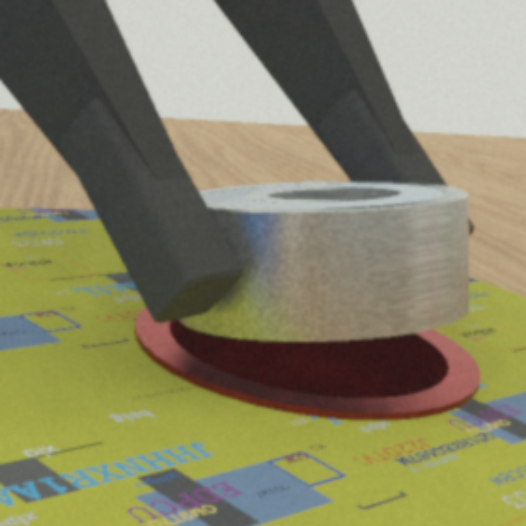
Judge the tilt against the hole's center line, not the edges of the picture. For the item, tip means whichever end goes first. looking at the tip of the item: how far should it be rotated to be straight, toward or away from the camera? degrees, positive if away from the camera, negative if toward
+6°

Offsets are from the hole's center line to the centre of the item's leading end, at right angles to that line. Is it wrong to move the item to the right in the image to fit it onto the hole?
Yes

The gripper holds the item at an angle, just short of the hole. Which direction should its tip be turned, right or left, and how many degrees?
Left, 11 degrees

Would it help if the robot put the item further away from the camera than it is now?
Yes

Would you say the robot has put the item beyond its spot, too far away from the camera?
No
